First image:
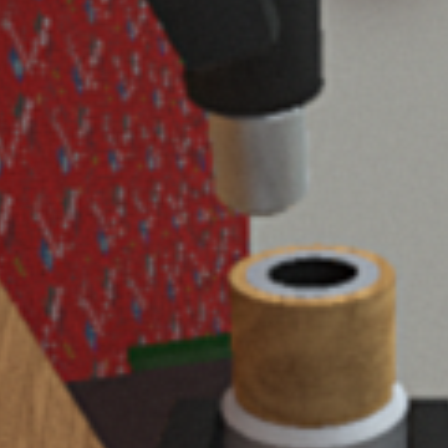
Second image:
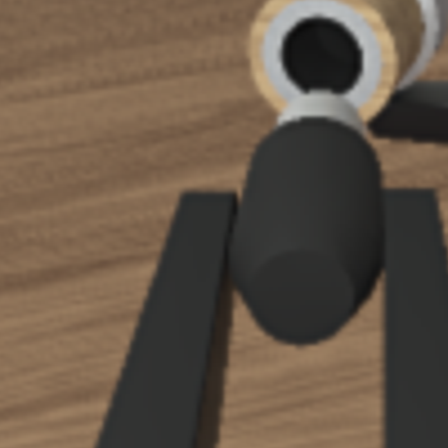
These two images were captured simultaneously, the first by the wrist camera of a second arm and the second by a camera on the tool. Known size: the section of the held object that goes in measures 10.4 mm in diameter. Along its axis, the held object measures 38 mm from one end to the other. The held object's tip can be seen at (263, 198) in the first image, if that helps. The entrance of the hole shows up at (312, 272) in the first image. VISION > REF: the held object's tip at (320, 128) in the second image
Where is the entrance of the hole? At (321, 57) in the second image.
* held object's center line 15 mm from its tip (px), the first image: (254, 77)
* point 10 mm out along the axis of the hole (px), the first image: (311, 190)
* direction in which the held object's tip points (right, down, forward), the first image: [0.01, 0.85, 0.52]
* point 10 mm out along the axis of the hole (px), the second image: (295, 84)
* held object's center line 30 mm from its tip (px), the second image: (306, 252)
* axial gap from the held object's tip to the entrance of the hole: 10.0 mm
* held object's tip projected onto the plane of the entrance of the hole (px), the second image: (345, 99)
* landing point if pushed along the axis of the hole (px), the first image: (266, 282)
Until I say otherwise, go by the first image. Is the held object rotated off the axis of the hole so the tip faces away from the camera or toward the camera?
away
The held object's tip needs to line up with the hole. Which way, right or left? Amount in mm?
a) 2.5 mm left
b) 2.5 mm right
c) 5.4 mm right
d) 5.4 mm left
c
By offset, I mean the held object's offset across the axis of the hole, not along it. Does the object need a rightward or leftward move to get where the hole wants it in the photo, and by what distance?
Rightward, 5.4 mm
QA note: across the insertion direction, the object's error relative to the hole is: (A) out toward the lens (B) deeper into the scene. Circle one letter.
A
